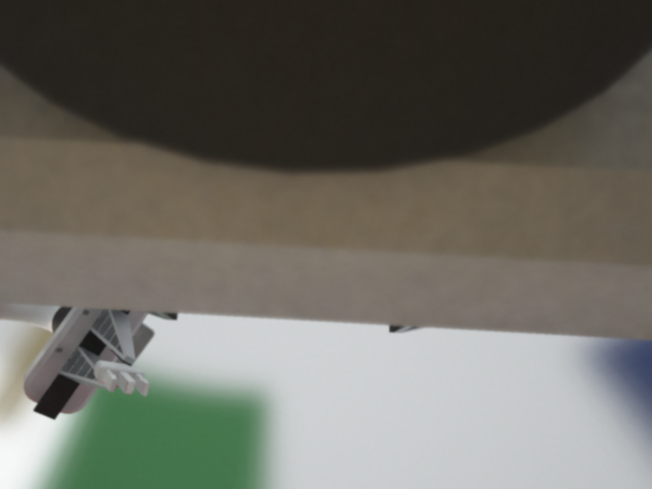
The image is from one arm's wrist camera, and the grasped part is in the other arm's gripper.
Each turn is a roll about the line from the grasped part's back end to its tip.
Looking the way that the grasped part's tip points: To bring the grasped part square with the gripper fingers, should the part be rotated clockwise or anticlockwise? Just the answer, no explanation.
Anticlockwise
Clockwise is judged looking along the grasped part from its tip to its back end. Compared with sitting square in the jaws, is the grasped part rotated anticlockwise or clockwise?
Anticlockwise
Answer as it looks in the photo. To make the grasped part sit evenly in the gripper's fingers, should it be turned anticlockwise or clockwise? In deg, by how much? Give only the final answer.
Clockwise, 20°
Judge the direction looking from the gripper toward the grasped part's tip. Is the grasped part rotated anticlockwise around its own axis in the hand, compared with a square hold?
No
